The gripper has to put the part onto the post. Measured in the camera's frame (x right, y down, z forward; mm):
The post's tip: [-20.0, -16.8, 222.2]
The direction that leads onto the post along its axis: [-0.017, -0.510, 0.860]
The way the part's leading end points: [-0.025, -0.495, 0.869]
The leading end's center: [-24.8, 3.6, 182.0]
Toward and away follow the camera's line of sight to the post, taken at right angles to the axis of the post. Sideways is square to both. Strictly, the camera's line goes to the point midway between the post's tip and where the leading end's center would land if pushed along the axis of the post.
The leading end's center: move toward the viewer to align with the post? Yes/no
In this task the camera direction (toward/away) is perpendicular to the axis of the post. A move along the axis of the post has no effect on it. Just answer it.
no
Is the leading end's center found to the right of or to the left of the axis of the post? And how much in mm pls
left, 6.0 mm
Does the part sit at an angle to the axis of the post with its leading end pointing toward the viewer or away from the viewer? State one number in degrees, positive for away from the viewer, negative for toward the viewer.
1
